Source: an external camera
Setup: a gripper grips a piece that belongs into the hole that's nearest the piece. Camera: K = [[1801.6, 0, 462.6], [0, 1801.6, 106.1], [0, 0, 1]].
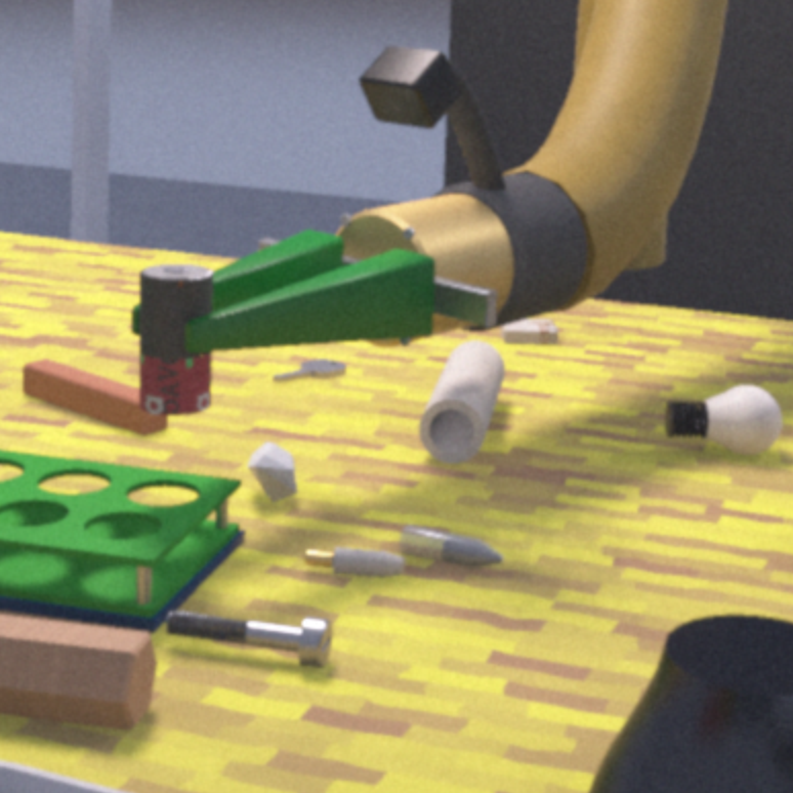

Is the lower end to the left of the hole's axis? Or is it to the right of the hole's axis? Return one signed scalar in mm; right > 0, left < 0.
4

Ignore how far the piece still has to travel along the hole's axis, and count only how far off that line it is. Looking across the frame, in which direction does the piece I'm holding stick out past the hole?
To the right.

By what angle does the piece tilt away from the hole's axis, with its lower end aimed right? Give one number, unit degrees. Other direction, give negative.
1

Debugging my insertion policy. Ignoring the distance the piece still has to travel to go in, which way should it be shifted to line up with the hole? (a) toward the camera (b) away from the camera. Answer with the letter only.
b

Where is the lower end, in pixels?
(175, 405)

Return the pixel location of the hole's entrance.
(163, 492)

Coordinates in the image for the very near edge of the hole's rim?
(162, 505)

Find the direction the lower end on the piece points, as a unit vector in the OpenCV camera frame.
[-0.03, 0.99, 0.13]

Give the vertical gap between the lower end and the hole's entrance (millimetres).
34

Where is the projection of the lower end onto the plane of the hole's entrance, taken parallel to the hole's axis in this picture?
(173, 496)

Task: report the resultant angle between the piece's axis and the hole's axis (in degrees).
1
